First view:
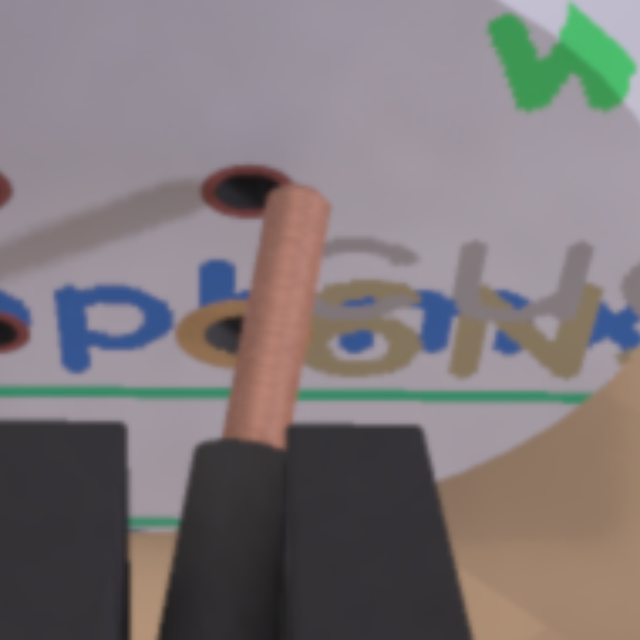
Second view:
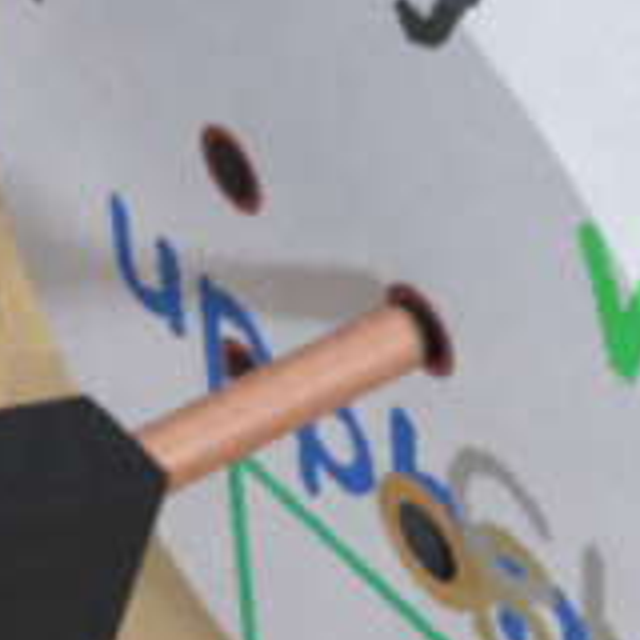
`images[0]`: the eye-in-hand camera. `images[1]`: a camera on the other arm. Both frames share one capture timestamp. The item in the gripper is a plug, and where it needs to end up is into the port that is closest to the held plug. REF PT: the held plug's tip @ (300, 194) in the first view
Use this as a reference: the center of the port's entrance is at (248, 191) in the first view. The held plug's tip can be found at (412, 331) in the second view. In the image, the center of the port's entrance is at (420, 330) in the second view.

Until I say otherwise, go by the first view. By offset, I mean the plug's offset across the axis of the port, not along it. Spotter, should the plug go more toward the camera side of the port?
No
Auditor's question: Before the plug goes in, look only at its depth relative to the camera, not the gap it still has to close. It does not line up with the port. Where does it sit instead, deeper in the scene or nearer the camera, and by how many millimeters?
Nearer the camera, 4.2 mm
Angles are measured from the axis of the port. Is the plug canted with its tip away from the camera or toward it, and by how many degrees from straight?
Tip toward the camera, 6°
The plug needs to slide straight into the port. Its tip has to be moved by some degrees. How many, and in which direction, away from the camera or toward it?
6 degrees, away from the camera.
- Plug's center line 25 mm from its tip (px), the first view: (230, 571)
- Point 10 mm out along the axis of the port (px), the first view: (248, 326)
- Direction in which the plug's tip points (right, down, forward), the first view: [0.17, -0.93, 0.33]
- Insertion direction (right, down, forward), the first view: [0.01, -0.90, 0.44]
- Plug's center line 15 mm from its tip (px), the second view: (173, 452)
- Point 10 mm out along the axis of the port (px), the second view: (281, 412)
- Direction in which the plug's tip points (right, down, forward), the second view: [0.86, -0.41, 0.29]
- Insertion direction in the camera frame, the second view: [0.78, -0.42, 0.47]
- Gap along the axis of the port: 3.0 mm
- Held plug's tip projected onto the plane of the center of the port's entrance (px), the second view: (454, 306)
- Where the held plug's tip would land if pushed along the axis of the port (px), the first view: (300, 154)
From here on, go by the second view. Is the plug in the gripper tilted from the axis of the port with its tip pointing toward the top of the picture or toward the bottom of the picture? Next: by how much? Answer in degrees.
Down, 4°
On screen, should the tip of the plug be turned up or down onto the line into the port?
up
